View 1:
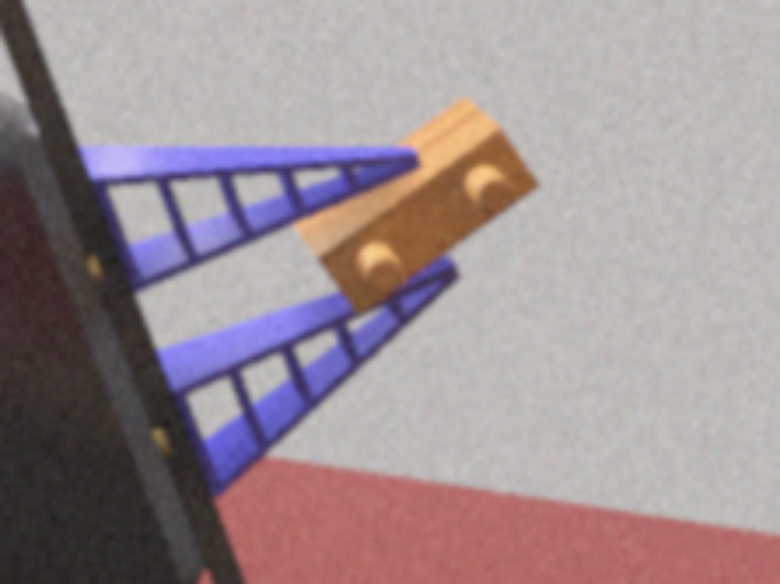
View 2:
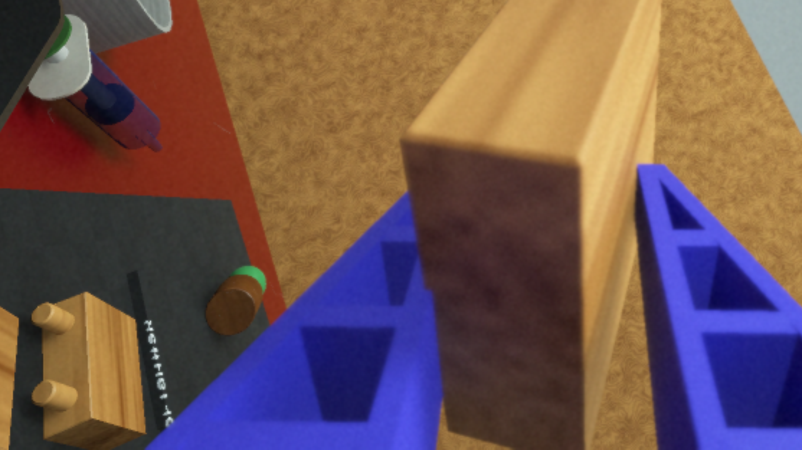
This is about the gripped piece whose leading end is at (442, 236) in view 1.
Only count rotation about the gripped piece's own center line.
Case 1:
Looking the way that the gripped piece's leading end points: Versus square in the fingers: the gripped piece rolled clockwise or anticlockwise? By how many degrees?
15° clockwise

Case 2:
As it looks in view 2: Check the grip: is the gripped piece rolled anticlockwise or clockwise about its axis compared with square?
Clockwise

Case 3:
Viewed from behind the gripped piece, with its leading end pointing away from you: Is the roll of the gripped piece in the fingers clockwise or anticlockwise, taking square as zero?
Clockwise
